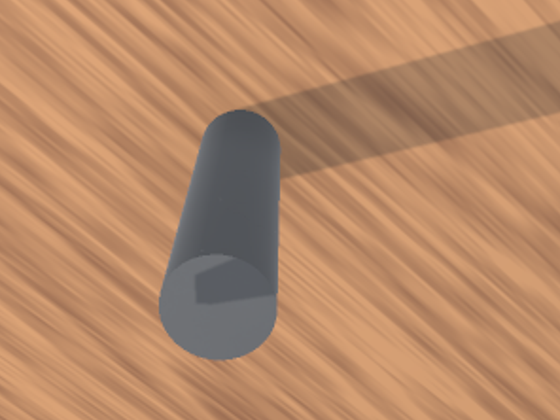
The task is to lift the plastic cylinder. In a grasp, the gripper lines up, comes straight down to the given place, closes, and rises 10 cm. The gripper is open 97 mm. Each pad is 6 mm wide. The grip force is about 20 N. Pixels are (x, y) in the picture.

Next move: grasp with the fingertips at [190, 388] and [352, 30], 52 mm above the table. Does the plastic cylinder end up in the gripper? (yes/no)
yes
